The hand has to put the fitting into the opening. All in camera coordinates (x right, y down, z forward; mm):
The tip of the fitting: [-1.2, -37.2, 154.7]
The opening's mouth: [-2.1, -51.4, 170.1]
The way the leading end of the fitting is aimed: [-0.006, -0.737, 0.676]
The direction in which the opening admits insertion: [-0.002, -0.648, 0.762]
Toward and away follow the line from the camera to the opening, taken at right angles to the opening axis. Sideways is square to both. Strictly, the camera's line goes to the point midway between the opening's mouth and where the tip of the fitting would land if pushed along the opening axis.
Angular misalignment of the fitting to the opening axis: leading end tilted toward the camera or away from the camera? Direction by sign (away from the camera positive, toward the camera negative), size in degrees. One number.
-7

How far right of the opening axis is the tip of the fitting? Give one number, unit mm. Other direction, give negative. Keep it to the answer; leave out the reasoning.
0.9

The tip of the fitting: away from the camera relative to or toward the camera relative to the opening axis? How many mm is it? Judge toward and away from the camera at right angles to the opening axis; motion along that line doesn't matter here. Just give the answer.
Away, 0.9 mm
